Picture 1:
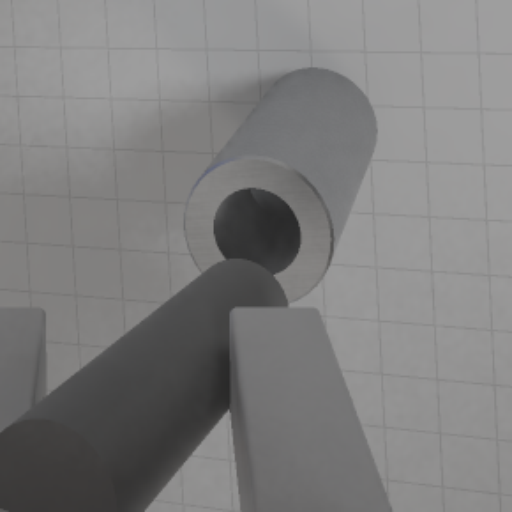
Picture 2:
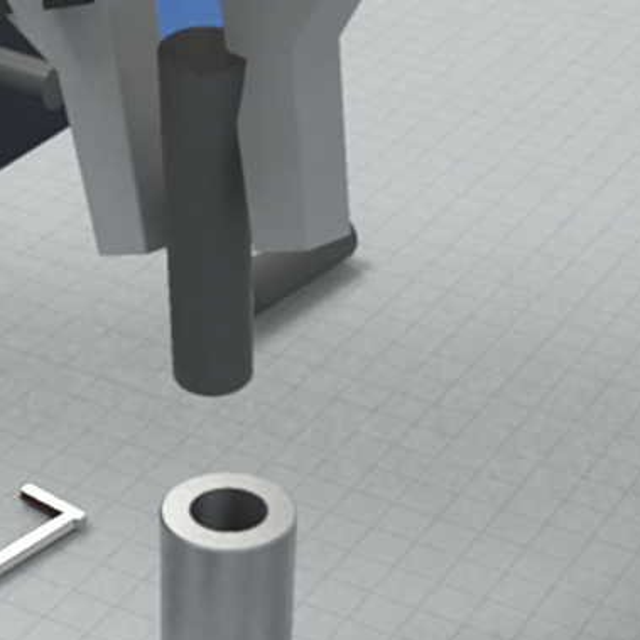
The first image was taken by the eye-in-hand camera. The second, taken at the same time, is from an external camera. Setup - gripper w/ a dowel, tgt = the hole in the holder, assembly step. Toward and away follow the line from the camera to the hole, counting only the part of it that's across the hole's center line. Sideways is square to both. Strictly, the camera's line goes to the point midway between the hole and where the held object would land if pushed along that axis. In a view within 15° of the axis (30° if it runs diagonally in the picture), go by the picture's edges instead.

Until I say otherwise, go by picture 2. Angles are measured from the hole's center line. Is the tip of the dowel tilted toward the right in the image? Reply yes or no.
yes

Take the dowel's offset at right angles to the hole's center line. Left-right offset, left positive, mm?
2.5 mm

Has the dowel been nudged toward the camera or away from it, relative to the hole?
Away from it

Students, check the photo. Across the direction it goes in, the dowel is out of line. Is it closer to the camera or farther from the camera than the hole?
Farther

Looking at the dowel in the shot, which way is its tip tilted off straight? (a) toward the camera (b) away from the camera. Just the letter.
b
